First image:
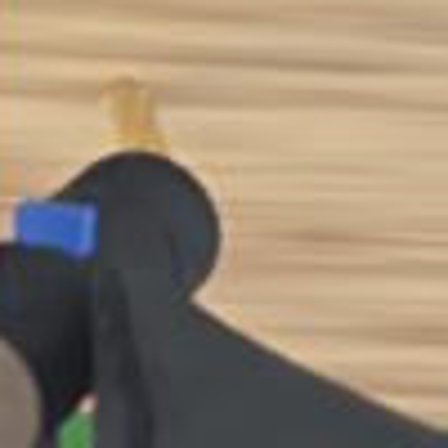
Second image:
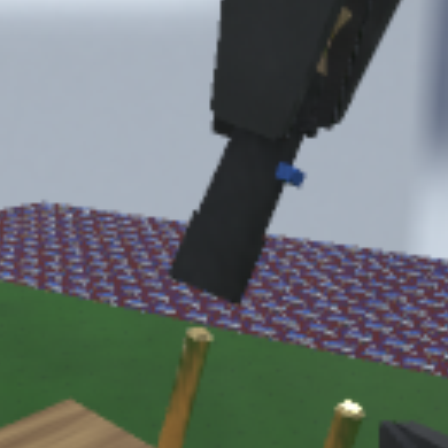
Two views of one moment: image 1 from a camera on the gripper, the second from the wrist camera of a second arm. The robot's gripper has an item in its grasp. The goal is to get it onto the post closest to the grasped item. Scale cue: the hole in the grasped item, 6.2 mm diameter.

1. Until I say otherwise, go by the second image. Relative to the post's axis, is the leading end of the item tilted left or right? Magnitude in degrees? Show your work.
Leading end at (203, 290)
30 mm back along its center line: (255, 165)
If it were straight, that would be at (235, 163)
The difference has a component of 19.4 px right
At about 4.6 px/mm, that's 19.4 / 4.6 = 4.2 mm
Its tail end leans asin(4.2 / 30) = 8° that way, so its leading end points left
=> 8 degrees left
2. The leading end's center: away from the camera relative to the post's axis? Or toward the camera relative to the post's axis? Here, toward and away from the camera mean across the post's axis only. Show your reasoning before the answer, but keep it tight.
The second image: leading end at (203, 290), post at (200, 330)
The first image: leading end at (140, 230), post at (154, 183)
Let g be the gap along the axis, d the offset away from the second image's camera, and s the offset to the right in the second image
s ≈ -1.6 mm
In the second image it looks 9.1 mm out along the axis: 0.92 g + 0.4 d = 9.1
In the first image it looks -3.0 mm across the axis (right is positive): -0.99 d - 0.1 s = -3.0
Solving: g = 8.5 mm, d = 3.2 mm
=> away
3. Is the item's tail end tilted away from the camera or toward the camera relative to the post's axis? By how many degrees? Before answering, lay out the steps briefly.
If it were straight, the item would be seen about 68° from end-on
It's seen about 88° from end-on
Its tail end leans 88 - 68 = 20° away from the camera, so its leading end points toward the camera
=> 20 degrees away
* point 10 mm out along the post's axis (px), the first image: (163, 207)
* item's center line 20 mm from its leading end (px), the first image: (83, 285)
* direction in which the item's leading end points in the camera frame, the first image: [0.36, -0.17, 0.92]
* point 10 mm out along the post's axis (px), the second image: (210, 290)
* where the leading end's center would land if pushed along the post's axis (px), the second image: (194, 323)
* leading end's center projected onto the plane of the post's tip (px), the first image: (134, 208)
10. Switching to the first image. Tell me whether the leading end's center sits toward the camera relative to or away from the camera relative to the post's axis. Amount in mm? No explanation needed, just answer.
2.0 mm away
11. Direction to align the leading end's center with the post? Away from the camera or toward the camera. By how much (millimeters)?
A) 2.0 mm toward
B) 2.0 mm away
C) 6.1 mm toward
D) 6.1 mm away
A
